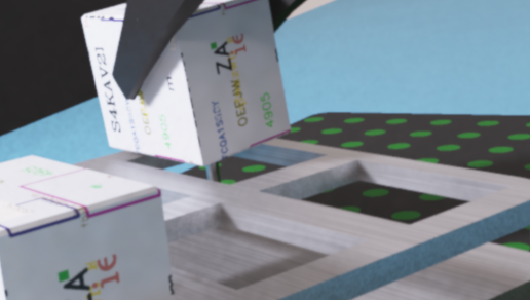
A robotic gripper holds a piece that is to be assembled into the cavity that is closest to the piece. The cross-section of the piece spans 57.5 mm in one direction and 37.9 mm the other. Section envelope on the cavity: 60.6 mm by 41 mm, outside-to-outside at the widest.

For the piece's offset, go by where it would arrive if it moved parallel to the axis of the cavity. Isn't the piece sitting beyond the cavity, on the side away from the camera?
Yes

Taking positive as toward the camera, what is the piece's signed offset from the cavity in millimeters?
-13 mm

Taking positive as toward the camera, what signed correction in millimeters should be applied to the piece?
+13 mm

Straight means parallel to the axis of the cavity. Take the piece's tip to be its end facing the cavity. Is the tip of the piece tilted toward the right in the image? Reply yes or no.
yes

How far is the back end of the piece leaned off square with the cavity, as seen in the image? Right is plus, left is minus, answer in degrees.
-4.2°

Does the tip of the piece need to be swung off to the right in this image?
No.

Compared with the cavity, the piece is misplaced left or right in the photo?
Left

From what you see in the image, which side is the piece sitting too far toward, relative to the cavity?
The left

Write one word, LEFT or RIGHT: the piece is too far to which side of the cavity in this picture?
LEFT

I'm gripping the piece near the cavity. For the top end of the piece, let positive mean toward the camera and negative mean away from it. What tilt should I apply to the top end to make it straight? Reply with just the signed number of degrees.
-2.8

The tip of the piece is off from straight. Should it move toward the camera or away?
toward
